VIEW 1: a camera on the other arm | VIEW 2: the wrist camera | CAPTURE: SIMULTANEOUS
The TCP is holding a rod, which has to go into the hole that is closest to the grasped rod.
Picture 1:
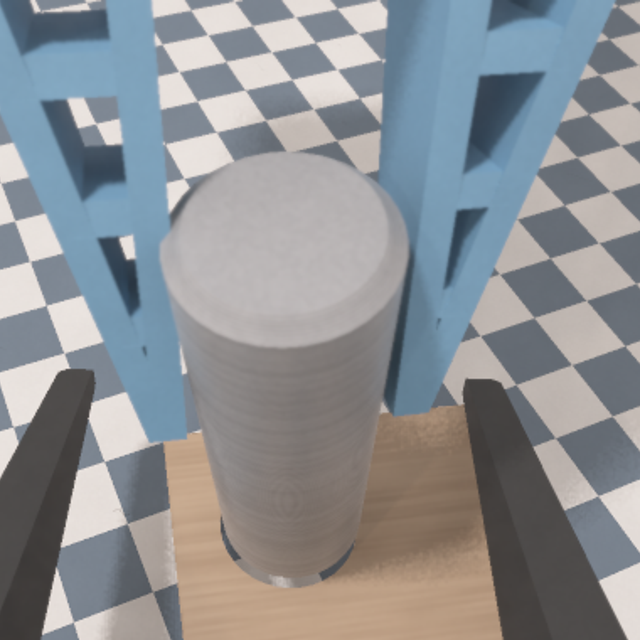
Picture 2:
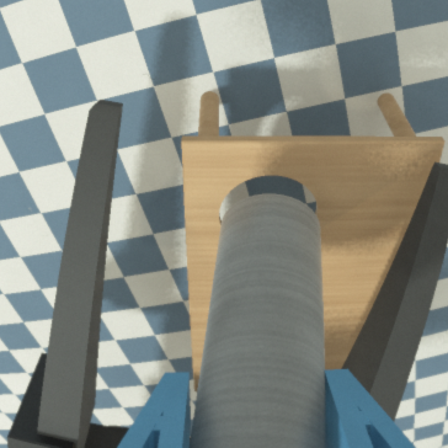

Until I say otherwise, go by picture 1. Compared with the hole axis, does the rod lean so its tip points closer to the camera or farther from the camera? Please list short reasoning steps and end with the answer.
If it were straight, the rod would be seen about 27° from end-on
It's seen about 21° from end-on
Its back end leans 27 - 21 = 6° closer to the camera, so its tip points farther from the camera
Answer: Farther
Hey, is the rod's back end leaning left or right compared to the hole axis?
Left
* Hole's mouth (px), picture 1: [288, 522]
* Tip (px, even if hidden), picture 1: [291, 514]
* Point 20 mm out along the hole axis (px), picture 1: [297, 463]
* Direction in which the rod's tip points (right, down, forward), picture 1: [0.05, 0.48, 0.88]
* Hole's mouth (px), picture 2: [268, 215]
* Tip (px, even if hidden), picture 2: [270, 224]
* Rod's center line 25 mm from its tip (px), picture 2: [266, 312]
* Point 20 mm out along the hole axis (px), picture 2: [275, 276]
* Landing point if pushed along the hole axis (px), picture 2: [269, 215]
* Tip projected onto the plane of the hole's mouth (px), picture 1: [290, 523]
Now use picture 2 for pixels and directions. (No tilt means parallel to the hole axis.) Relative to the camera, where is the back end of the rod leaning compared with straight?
Away from the camera
